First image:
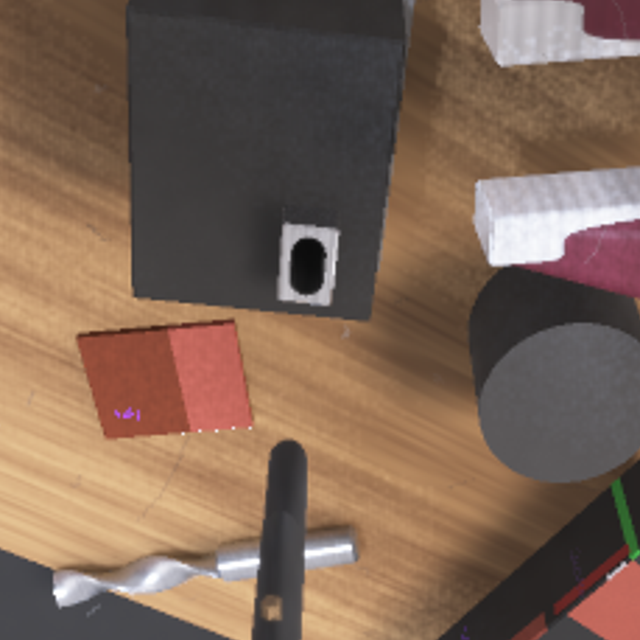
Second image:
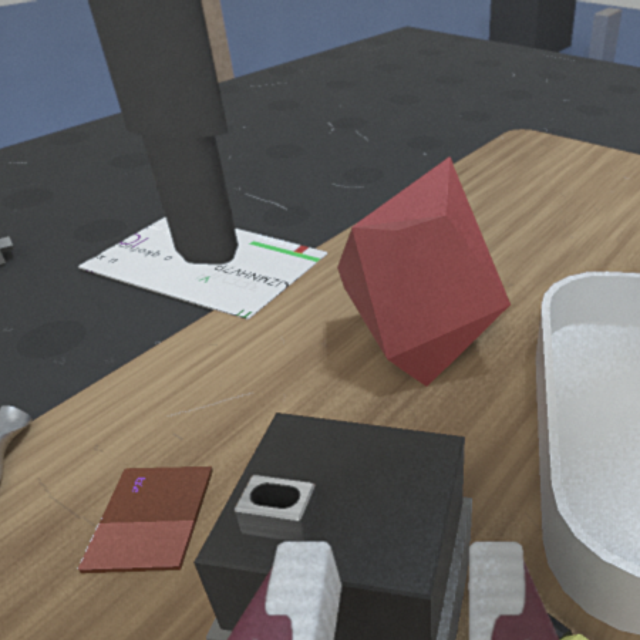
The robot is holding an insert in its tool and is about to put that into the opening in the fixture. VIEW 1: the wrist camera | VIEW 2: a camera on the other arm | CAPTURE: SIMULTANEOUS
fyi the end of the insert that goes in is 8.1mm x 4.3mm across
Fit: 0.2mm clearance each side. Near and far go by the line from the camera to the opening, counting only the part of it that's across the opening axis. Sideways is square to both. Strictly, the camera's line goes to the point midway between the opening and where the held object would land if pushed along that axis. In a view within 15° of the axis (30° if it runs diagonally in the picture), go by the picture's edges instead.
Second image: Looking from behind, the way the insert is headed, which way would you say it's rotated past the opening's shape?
Counterclockwise.

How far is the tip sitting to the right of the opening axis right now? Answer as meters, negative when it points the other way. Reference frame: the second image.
-0.0008

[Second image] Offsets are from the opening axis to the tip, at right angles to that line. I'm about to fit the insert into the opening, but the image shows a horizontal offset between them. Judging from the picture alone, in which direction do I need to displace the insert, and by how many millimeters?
Right, 0.8 mm.

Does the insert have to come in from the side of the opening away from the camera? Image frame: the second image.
Yes

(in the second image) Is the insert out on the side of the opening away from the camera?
Yes
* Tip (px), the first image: [289, 462]
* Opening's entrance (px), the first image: [307, 266]
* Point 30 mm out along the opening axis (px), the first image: [300, 375]
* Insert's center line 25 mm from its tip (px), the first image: [278, 606]
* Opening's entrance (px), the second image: [275, 495]
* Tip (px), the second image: [209, 257]
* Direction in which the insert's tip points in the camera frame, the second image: [-0.02, 0.79, 0.61]
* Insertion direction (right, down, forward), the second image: [-0.02, 0.79, 0.61]
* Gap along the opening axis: 0.0470 m
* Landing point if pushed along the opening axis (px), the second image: [268, 492]
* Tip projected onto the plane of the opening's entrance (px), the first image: [303, 275]
